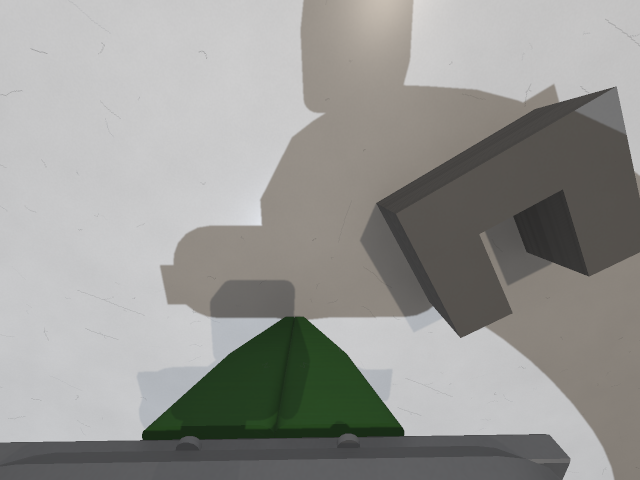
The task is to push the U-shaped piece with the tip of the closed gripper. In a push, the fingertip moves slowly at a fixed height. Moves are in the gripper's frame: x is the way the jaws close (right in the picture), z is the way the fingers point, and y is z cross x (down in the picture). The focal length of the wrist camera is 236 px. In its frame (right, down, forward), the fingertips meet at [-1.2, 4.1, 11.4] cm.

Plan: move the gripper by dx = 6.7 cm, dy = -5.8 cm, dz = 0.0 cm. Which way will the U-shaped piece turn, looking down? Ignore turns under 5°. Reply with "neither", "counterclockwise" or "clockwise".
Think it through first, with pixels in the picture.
The push goes from [295, 324] to [452, 205].
In the picture, it goes mostly right.
The center of mass is at [494, 215]. Projected to the push's height, it's at [485, 212].
The push's line passes above the center of mass.
Pushing right, above the center of mass, turns it clockwise.
Answer: clockwise

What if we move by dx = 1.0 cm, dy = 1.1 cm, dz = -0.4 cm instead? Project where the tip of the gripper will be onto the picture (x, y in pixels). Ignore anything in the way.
[316, 349]
